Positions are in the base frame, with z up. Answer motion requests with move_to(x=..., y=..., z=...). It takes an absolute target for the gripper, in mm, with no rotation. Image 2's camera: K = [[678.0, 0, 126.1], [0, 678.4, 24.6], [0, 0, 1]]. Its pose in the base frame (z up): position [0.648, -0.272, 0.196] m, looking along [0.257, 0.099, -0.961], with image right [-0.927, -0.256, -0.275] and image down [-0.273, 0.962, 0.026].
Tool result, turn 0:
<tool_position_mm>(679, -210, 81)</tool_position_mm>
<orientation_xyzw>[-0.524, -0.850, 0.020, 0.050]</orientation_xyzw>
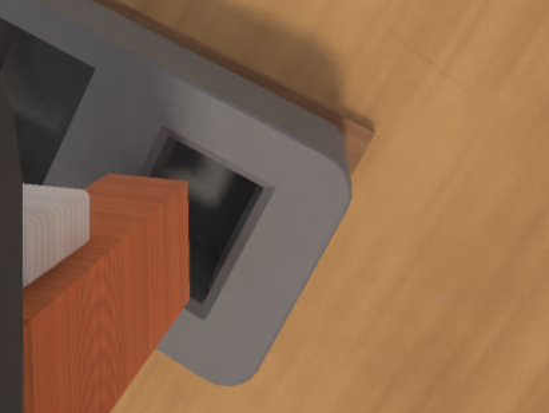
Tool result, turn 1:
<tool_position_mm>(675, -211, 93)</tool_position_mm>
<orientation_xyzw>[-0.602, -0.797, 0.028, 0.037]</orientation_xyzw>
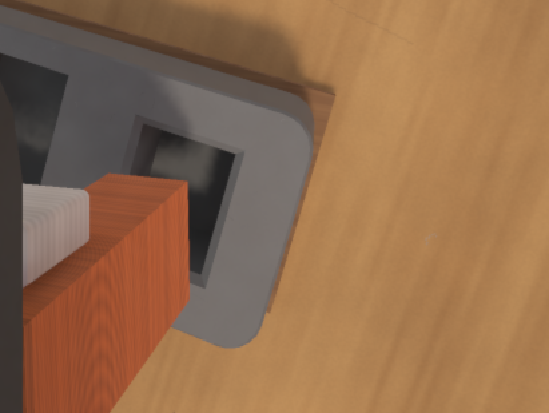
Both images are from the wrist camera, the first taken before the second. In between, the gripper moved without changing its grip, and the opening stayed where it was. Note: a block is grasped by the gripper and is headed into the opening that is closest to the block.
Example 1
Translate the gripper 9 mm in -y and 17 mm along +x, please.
move_to(x=692, y=-220, z=93)
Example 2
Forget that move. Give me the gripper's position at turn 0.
(679, -210, 81)
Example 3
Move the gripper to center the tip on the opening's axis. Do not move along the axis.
move_to(x=675, y=-214, z=93)
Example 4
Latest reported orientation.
[-0.602, -0.797, 0.028, 0.037]
